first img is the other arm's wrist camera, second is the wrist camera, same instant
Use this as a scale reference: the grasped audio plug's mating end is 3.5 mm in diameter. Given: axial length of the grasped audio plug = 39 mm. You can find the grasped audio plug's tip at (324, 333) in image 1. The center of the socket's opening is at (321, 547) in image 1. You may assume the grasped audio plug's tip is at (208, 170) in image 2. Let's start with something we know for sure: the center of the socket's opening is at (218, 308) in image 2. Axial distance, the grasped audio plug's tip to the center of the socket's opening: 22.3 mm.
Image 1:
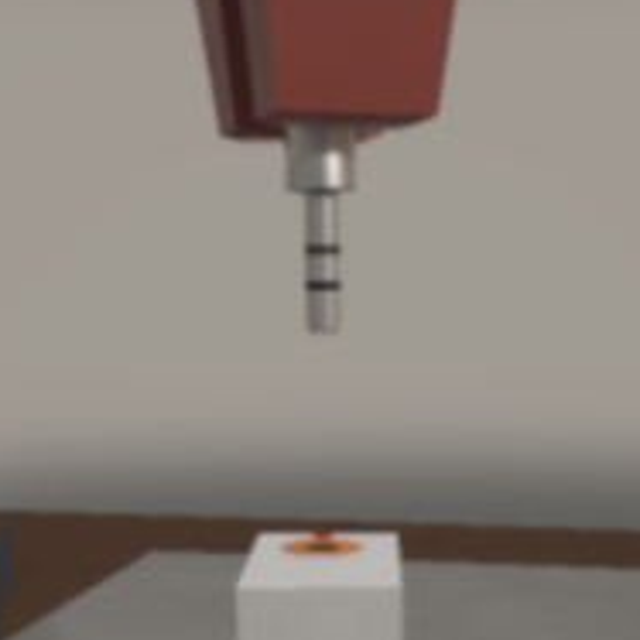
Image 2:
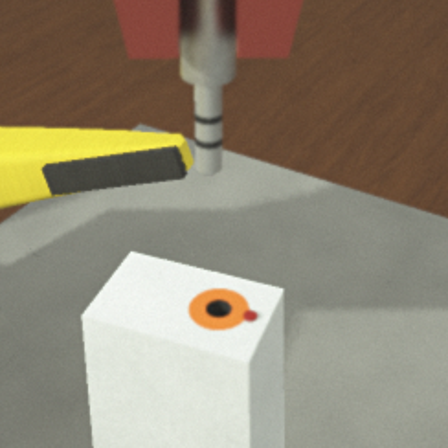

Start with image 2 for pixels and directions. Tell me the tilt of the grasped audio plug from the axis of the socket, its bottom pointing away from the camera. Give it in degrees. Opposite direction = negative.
-0.1

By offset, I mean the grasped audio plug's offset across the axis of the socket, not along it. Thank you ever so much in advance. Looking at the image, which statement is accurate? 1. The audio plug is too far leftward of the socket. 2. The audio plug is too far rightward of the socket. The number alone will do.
1

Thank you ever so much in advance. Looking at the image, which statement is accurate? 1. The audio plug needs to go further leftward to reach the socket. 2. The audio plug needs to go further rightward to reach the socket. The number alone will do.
2

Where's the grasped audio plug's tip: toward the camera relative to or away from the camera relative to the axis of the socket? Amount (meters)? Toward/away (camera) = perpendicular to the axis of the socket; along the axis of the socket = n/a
Toward, 0.0002 m
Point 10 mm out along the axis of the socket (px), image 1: (320, 453)
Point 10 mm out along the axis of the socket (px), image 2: (217, 248)
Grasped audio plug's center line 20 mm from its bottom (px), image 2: (208, 30)
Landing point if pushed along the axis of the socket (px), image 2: (213, 310)
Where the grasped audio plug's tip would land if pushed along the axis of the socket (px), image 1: (326, 548)

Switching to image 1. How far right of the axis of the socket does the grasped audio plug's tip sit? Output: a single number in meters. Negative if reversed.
+0.0005

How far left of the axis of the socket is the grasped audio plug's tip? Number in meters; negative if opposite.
-0.0005
